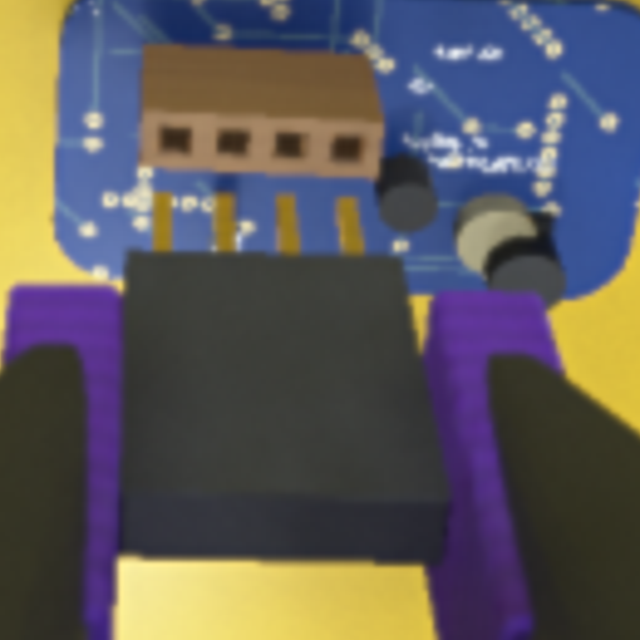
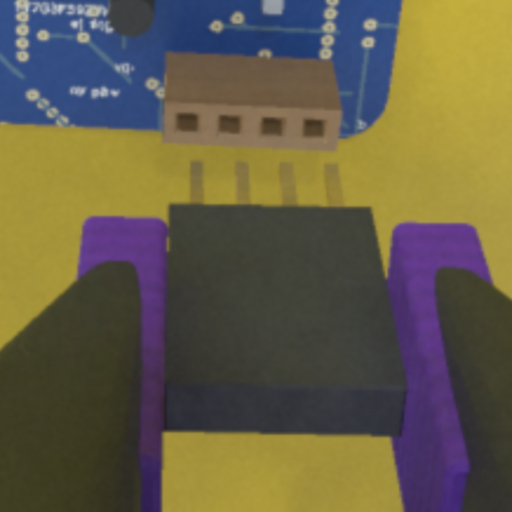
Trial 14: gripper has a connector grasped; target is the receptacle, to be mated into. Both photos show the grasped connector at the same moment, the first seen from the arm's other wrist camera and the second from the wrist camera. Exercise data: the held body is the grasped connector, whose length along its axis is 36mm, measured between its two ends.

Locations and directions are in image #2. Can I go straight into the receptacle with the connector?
Not yet. Shift the connector 1 mm to the left. Then slide it straight in.
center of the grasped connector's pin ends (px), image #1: (254, 202)
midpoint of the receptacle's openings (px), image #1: (260, 145)
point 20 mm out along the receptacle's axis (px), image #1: (274, 288)
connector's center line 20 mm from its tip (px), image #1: (268, 362)
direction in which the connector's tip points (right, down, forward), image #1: [0.01, -0.44, 0.90]
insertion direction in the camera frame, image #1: [0.01, -0.44, 0.90]
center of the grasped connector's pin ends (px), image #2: (263, 167)
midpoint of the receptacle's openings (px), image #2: (251, 127)
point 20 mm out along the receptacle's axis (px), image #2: (259, 233)
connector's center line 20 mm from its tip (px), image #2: (273, 286)
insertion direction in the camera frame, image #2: [0.01, -0.44, 0.90]
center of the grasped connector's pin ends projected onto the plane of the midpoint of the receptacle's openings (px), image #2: (259, 126)
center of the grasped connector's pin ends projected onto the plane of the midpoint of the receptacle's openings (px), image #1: (249, 146)
